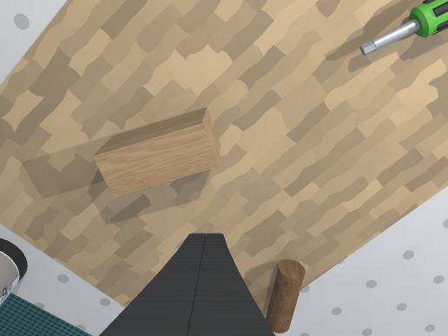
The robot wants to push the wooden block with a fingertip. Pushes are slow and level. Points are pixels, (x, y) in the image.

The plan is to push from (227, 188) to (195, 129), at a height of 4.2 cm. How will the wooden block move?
It slides, and turns counterclockwise by about 35° (seen from above).
